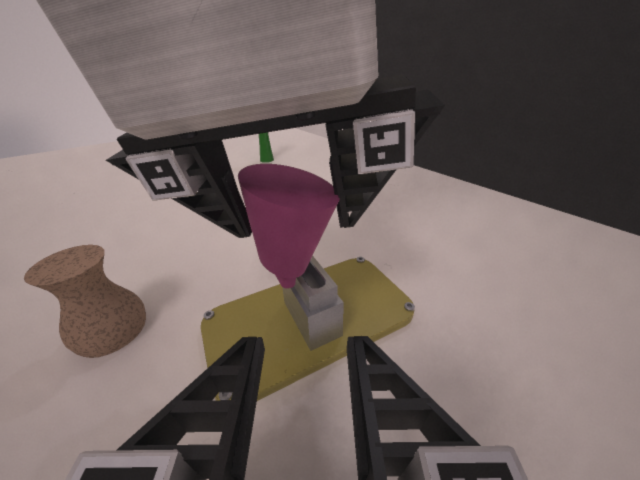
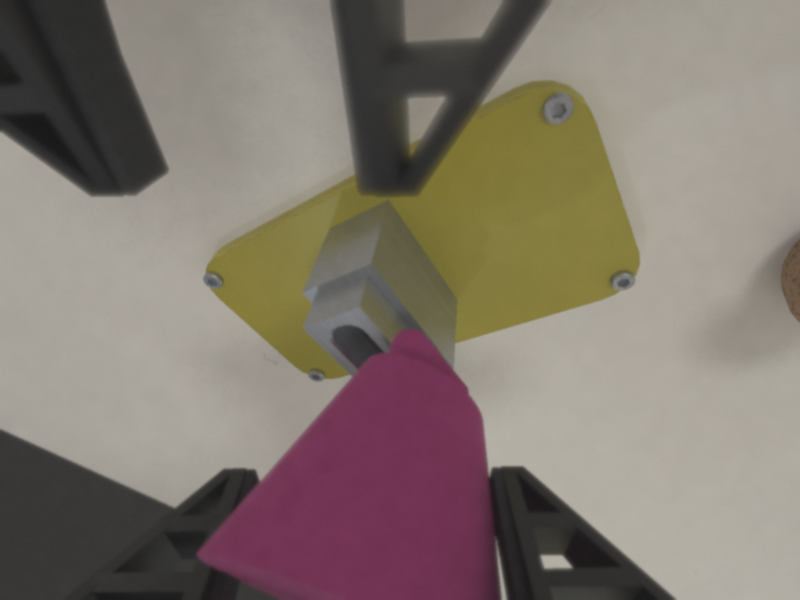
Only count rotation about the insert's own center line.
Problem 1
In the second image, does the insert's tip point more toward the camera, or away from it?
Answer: Away

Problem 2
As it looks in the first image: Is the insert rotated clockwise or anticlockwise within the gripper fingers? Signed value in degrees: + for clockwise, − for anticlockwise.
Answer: -33.6
